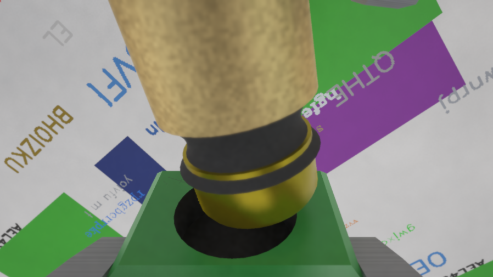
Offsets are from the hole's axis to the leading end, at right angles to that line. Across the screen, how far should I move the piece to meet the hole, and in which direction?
5.2 mm to the left
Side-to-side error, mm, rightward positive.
5.2 mm
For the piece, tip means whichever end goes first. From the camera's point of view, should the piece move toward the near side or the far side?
Toward the near side.
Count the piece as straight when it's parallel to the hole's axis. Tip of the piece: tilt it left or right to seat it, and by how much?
Left by 11°
